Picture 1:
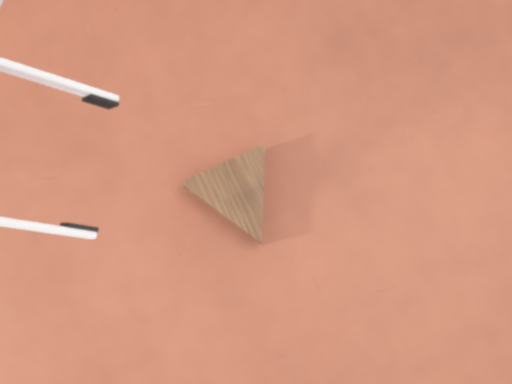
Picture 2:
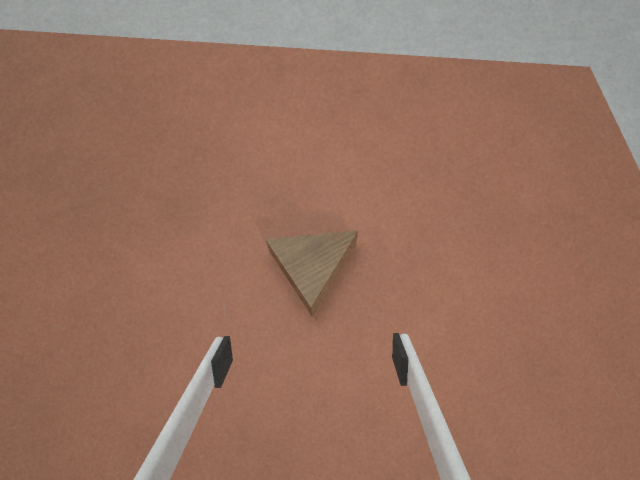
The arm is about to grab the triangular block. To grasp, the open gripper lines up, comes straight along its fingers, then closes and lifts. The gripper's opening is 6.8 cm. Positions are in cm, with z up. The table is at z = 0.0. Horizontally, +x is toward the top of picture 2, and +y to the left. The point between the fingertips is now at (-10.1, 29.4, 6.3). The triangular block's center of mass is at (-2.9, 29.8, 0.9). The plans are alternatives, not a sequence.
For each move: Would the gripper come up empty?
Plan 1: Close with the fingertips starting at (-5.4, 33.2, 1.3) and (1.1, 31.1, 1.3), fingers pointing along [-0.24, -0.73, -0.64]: Yes.
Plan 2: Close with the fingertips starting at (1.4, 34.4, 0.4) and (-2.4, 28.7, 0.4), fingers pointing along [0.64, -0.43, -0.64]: Yes.
